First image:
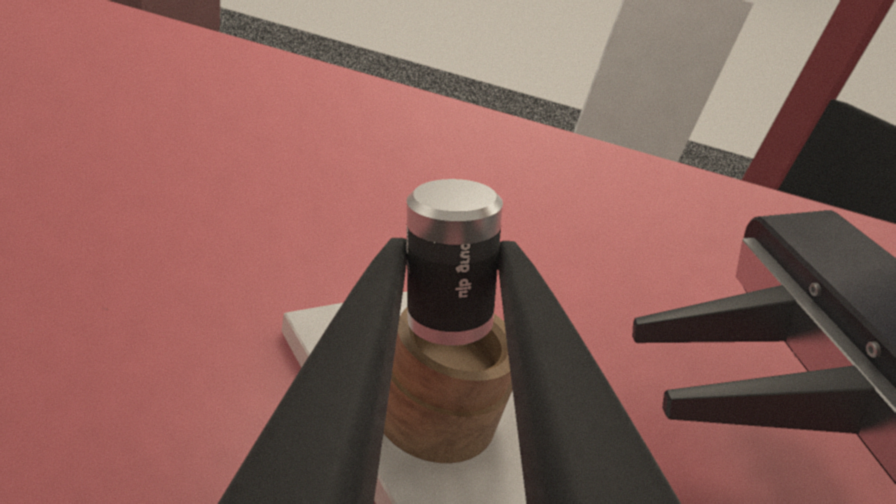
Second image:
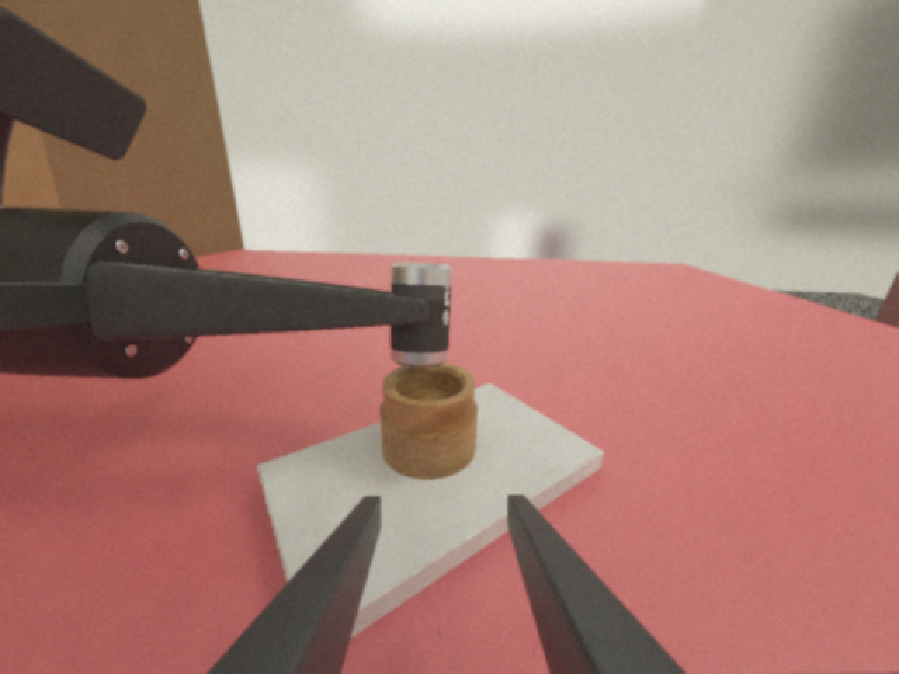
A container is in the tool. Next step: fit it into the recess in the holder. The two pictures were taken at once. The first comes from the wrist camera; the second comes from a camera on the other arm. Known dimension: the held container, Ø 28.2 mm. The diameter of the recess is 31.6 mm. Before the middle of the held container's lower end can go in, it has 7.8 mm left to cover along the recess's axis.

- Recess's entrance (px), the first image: (459, 335)
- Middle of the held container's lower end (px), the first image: (450, 323)
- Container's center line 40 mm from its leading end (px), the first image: (454, 212)
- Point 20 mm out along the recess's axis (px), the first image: (474, 288)
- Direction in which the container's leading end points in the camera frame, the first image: [-0.03, 0.88, 0.48]
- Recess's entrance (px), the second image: (429, 381)
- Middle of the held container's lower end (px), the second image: (419, 361)
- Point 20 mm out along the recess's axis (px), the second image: (429, 342)
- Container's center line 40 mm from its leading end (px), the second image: (421, 277)
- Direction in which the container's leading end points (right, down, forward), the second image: [-0.04, 0.99, 0.14]
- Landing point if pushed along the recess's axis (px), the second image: (419, 376)
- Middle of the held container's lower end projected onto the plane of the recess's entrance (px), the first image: (444, 341)
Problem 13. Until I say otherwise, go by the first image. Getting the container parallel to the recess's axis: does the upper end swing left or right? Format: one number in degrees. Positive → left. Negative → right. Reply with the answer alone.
-12.4
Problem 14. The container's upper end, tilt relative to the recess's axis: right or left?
Left
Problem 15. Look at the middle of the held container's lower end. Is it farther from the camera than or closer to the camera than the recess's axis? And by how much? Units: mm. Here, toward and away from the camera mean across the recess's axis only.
Closer, 5.8 mm
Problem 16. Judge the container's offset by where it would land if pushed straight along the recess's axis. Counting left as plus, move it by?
-4.2 mm
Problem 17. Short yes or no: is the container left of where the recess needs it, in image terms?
Yes
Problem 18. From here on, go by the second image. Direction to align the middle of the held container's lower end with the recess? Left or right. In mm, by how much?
Right, 4.7 mm
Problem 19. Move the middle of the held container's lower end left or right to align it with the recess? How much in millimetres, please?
Right, 4.7 mm
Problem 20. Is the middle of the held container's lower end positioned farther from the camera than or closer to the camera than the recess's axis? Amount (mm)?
Farther, 5.5 mm
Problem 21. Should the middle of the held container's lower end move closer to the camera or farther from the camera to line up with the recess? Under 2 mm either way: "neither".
Closer
